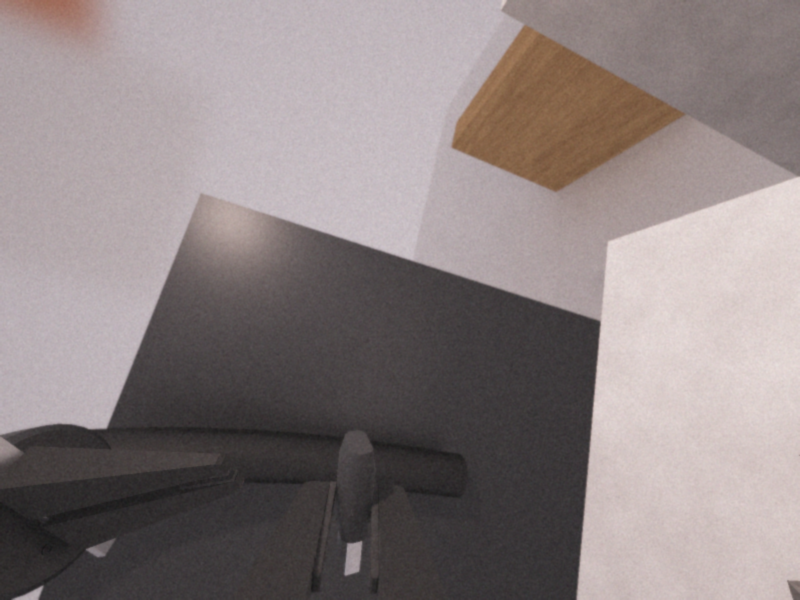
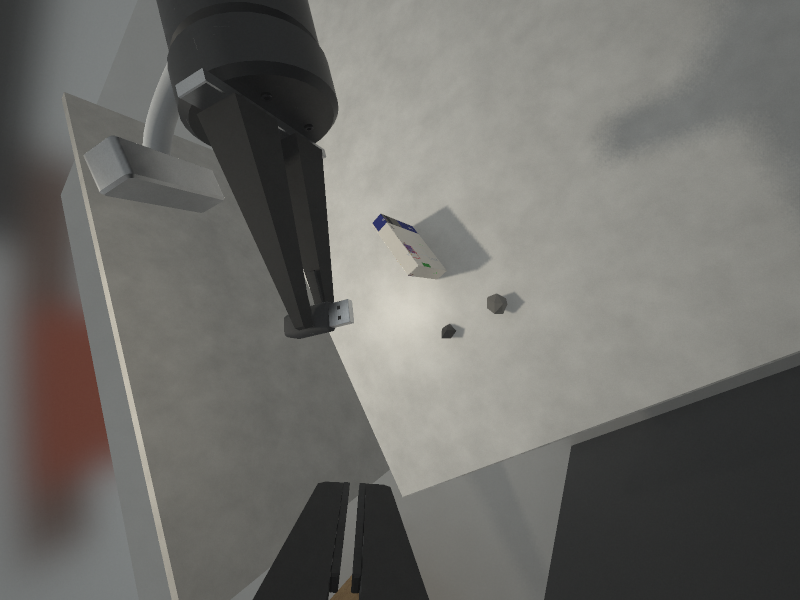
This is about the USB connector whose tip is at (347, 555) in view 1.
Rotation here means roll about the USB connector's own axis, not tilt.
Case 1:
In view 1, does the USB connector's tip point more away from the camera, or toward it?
Away

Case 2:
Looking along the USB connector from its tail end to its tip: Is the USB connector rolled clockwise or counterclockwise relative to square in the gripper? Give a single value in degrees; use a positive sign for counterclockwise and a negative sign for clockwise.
+18
